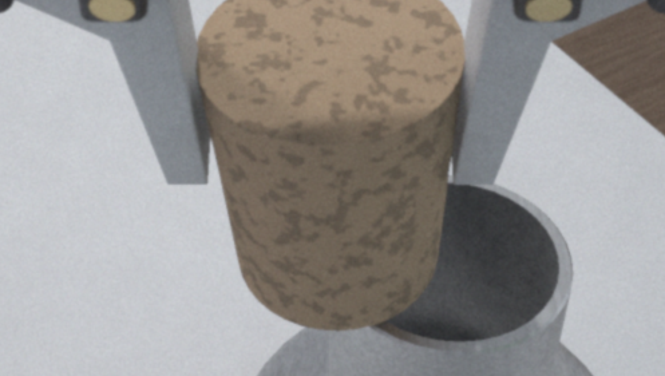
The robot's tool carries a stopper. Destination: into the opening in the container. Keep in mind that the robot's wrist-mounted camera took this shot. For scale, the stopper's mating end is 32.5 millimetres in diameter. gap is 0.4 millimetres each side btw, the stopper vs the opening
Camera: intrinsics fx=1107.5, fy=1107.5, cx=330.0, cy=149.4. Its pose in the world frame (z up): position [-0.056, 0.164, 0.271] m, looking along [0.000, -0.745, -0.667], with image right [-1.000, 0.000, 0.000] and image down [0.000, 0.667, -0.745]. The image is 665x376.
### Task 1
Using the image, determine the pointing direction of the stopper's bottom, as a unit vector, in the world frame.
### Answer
[-0.03, -0.08, -1.00]
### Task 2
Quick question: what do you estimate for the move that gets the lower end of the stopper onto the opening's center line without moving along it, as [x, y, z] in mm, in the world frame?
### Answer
[-17.5, 0.5, 0.0]
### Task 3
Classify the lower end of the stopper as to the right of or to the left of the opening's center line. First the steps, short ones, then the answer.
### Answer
Bottom at (337, 247), opening at (450, 256)
Gap along the axis ≈ 1.5 mm
Pushed straight in, it lands at (337, 253)
Its miss has a component of 113.0 px to the left
Scale that way ≈ 6.48 px/mm
Offset = 113.0 / 6.48 = 17.4 mm
Answer: left
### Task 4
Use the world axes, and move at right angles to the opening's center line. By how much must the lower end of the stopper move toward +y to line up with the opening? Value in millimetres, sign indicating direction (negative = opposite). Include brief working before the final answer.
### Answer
Move to the right ≈ 17.4 mm, along [-1.00, 0.08, 0.00]
Move further from the camera ≈ 0.9 mm, along [-0.08, -1.00, 0.00]
y: 17.4 × 0.08 + 0.9 × -1.0 = 0.5 mm
Answer: 0.5
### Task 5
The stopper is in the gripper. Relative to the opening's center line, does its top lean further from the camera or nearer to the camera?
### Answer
nearer
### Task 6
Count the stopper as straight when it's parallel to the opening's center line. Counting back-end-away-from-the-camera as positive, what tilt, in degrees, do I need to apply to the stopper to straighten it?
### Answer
5 degrees
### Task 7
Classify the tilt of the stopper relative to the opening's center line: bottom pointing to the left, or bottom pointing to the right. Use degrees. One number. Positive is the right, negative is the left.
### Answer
1
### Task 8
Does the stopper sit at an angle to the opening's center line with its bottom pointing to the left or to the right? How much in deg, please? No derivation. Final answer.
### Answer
right, 1°
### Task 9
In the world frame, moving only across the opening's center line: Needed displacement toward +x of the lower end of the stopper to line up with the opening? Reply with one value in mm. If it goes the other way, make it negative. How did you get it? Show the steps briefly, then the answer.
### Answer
Move to the right ≈ 17.4 mm, along [-1.00, 0.08, 0.00]
Move further from the camera ≈ 0.9 mm, along [-0.08, -1.00, 0.00]
x: 17.4 × -1.0 + 0.9 × -0.08 = -17.5 mm
Answer: -17.5
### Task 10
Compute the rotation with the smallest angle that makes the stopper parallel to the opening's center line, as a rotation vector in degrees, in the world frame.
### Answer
[5, -2, 0]
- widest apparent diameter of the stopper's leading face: 199 px
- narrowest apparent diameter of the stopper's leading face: 156 px
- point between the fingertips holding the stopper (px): (330, 151)
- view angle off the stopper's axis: 38°
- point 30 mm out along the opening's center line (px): (466, 106)
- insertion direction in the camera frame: [0.00, 0.74, 0.67]
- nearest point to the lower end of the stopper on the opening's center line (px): (451, 249)
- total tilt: 5°
